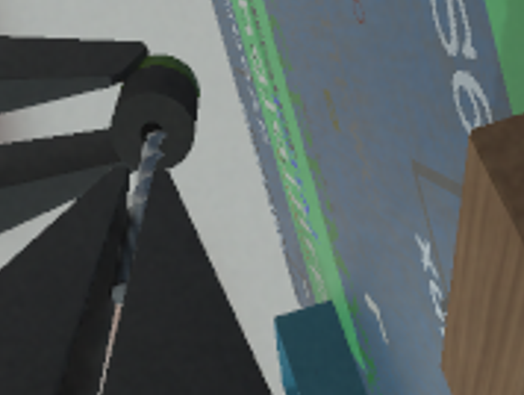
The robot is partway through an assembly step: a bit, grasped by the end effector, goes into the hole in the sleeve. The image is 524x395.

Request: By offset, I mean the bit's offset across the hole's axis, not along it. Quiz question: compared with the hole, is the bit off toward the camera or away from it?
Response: Toward it

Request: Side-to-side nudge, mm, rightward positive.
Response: -0.9 mm

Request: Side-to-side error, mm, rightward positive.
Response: 0.9 mm
